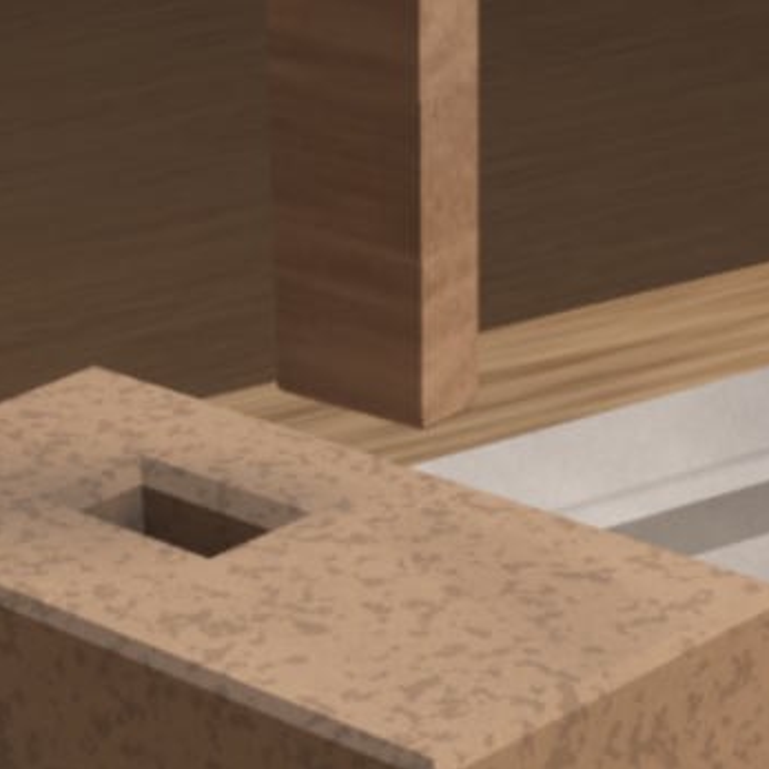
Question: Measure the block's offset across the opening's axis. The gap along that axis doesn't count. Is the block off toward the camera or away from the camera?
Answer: away from the camera
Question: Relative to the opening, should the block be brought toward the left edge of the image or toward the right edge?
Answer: It should be brought toward the left edge.
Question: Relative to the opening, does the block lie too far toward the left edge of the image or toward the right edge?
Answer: It lies too far toward the right edge.
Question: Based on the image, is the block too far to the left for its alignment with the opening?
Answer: No
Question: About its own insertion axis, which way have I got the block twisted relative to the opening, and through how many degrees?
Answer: Counterclockwise, through 3 degrees.
